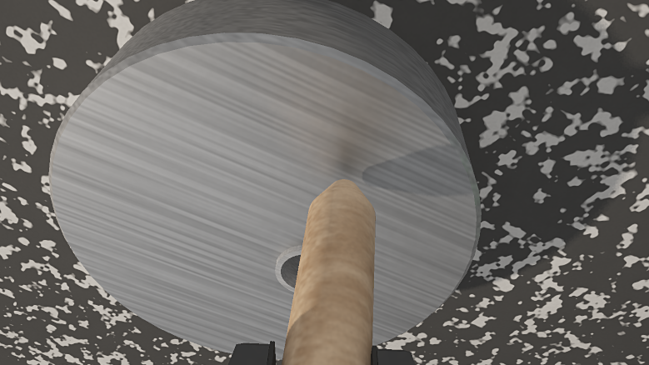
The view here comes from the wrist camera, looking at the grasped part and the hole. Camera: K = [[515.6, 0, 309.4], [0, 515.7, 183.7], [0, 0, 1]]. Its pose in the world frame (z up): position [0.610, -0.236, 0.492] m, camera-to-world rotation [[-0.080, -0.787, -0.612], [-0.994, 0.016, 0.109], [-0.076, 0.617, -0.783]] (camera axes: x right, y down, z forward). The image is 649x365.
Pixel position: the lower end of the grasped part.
(344, 190)
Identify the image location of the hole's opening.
(307, 273)
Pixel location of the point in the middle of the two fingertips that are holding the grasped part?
(322, 359)
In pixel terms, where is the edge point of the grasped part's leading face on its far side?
(343, 200)
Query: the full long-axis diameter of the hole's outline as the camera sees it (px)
54
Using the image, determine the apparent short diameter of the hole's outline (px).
37
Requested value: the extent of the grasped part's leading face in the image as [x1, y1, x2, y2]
[330, 179, 358, 200]
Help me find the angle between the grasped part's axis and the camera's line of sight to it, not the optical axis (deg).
39
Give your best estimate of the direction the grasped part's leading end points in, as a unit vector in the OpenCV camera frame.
[0.12, -0.62, 0.77]
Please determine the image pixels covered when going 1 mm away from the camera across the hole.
2.9
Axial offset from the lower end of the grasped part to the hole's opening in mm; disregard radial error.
2.2 mm
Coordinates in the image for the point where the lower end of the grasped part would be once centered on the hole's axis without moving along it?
(307, 280)
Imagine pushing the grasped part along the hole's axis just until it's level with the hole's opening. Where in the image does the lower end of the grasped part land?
(344, 183)
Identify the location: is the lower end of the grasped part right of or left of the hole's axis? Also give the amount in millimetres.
6.4 mm right
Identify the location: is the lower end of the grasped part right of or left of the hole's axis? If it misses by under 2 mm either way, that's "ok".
right
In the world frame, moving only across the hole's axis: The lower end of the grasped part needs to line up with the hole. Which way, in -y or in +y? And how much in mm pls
9.6 mm +y
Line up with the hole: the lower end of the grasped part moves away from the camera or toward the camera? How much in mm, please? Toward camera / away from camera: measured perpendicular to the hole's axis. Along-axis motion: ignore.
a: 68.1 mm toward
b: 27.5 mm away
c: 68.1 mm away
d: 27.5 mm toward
b
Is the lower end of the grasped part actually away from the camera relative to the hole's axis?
no
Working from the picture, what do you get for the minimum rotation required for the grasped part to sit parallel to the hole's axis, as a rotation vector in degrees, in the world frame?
[2, 0, 0]
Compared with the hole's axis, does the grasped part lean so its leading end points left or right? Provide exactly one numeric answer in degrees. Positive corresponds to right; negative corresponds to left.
+2
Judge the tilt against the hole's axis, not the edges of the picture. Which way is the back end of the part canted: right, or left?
It's canted left.
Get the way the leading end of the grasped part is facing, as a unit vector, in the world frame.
[0.01, -0.04, -1.00]
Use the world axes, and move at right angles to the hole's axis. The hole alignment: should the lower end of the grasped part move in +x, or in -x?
-x
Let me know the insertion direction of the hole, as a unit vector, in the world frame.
[0.00, 0.00, -1.00]
